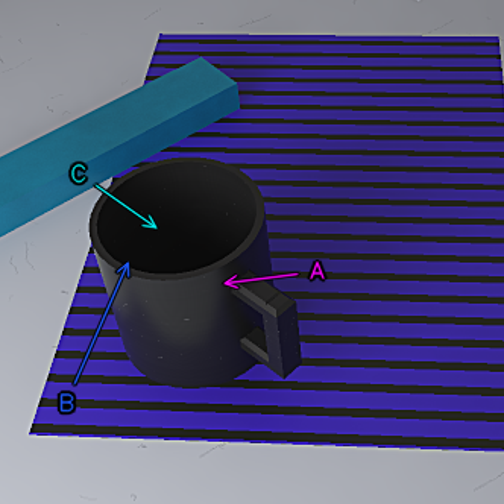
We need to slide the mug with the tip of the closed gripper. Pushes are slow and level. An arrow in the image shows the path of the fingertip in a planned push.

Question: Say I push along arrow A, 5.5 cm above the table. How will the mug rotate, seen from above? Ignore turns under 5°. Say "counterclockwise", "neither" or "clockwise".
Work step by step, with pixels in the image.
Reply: The push goes from (297, 274) to (225, 283).
In the image, it goes mostly left.
The center of mass is at (199, 287). Projected to the push's height, it's at (193, 256).
The push's line passes below the center of mass.
Pushing left, below the center of mass, turns it clockwise.
Answer: clockwise
